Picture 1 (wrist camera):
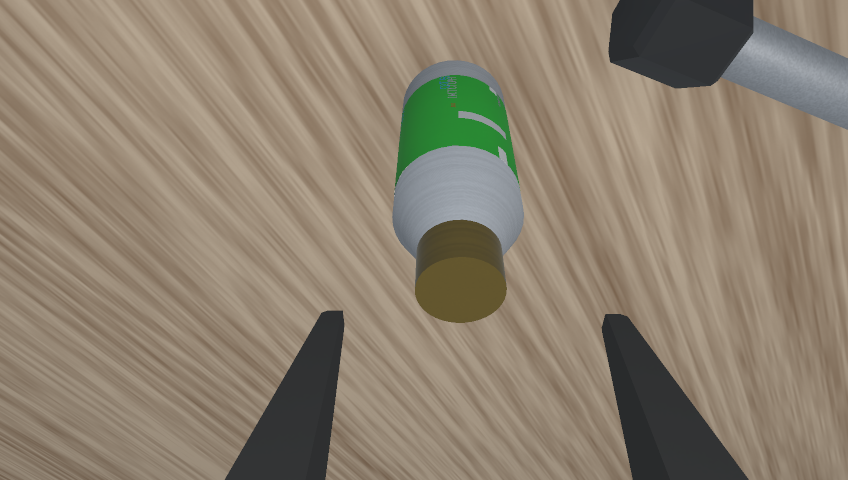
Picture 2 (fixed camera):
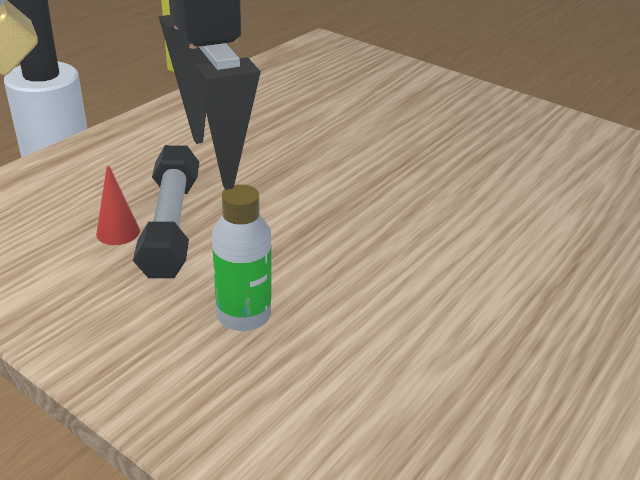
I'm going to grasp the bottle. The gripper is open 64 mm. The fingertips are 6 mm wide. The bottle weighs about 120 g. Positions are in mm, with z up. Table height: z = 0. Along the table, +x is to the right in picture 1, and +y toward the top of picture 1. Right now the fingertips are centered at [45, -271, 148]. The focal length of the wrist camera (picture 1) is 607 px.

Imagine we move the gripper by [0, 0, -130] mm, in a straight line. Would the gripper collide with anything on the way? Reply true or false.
true

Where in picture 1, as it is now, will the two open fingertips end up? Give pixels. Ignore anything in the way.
[381, 85] and [537, 86]

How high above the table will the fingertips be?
18 mm
